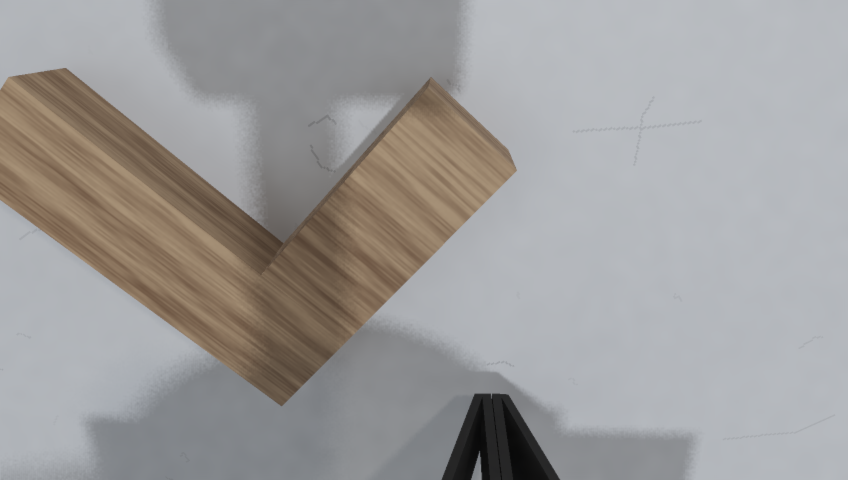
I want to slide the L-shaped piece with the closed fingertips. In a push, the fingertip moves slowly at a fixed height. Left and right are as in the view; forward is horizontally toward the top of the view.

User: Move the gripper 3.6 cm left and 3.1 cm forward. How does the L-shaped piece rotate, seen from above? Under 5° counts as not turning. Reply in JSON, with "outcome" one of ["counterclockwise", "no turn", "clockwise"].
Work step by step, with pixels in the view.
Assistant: The push goes from (490, 421) to (305, 278).
In the view, it goes mostly left.
The center of mass is at (256, 229). Projected to the push's height, it's at (253, 233).
The push's line passes through the center of mass.
Pushing left, through the center of mass, slides it with almost no turn.
Answer: {"outcome": "no turn"}

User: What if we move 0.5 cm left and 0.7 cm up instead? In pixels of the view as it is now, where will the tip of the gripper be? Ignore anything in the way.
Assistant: (466, 443)

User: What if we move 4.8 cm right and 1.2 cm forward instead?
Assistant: (740, 375)

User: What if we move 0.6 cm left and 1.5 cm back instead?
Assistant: (456, 477)
